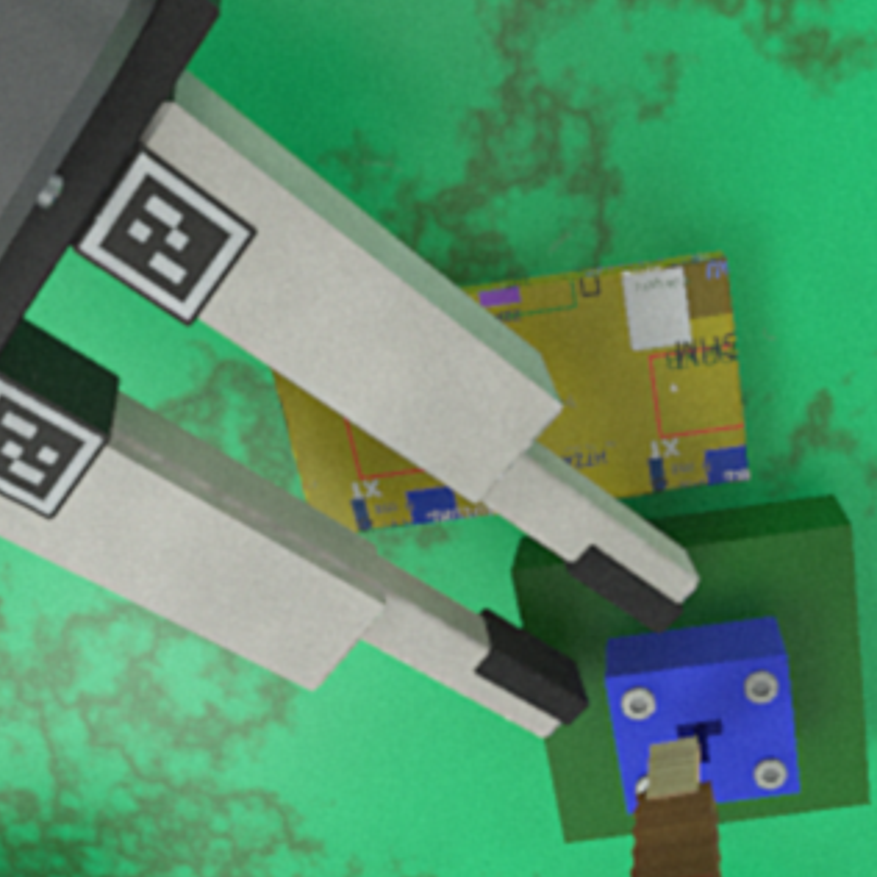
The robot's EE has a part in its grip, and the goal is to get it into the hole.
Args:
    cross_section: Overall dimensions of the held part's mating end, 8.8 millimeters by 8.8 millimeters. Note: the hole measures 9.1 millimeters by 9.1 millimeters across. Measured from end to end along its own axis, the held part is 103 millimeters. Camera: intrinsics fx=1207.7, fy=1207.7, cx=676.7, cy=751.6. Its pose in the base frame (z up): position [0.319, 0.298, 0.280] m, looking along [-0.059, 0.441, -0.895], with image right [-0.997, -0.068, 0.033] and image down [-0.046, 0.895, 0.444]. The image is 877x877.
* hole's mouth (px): (701, 742)
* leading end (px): (677, 760)
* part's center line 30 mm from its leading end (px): (677, 846)
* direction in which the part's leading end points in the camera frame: [0.00, -0.47, 0.89]
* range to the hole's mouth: 23.5 cm
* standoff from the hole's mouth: 9.0 mm
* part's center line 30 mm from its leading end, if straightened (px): (682, 842)
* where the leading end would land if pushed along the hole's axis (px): (675, 739)
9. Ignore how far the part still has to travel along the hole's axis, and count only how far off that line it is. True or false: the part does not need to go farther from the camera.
False
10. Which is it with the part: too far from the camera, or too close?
Too close to the camera, 1.2 mm.
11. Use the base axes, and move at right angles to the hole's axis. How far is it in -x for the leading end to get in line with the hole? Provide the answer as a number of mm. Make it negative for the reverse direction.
+5.0
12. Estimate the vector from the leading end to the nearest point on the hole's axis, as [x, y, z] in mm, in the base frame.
[-5.0, 0.5, 0.0]
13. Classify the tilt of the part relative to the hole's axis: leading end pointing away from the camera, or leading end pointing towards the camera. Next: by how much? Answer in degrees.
towards, 1°
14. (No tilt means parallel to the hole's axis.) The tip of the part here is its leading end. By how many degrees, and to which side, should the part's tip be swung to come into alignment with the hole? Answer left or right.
2 degrees, left
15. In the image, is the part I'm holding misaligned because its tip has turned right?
Yes
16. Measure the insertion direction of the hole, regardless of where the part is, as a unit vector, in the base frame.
[0.00, 0.00, -1.00]
